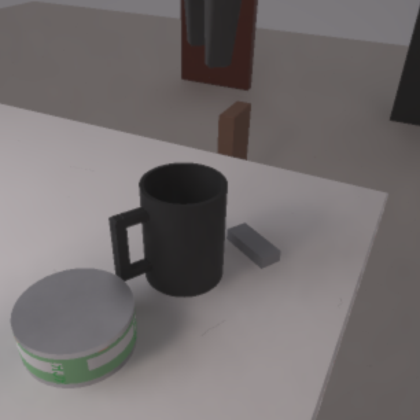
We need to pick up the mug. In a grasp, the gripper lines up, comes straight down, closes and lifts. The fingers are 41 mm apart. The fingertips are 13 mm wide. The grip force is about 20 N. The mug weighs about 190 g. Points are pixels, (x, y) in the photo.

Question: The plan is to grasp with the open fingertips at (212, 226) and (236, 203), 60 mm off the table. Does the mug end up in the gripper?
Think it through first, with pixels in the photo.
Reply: Way in: a finger hits the mug at (218, 196).
Answer: No
